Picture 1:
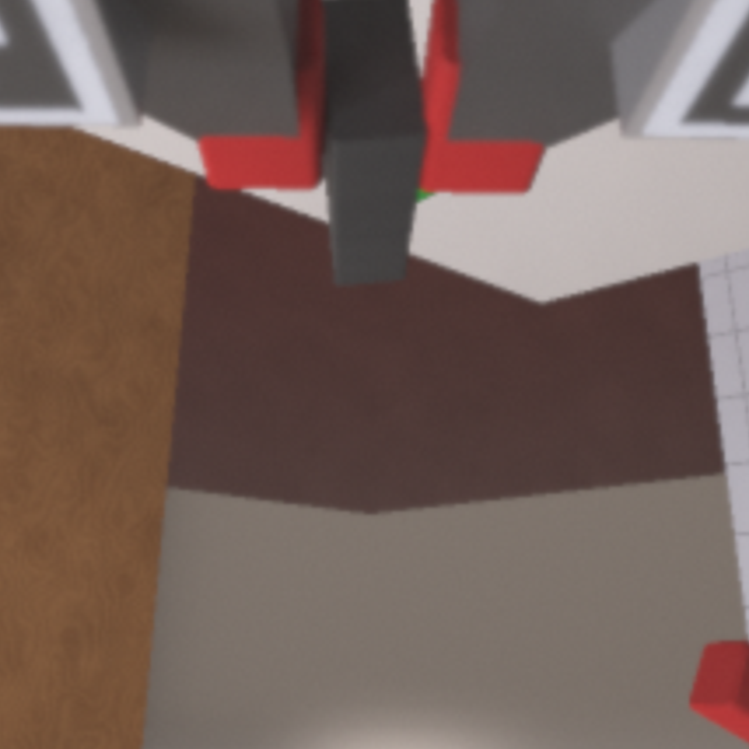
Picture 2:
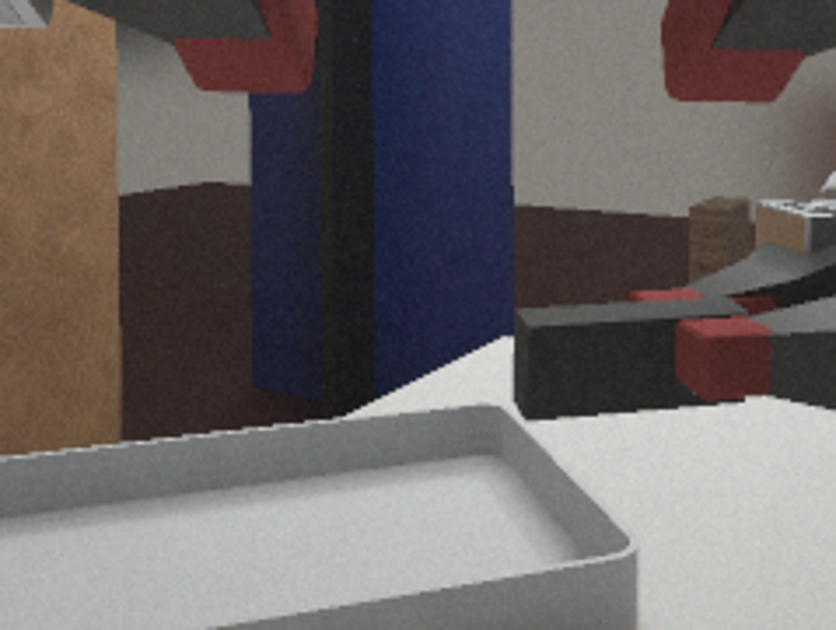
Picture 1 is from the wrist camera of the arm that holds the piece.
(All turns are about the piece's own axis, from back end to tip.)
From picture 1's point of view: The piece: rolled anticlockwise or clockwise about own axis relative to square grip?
anticlockwise
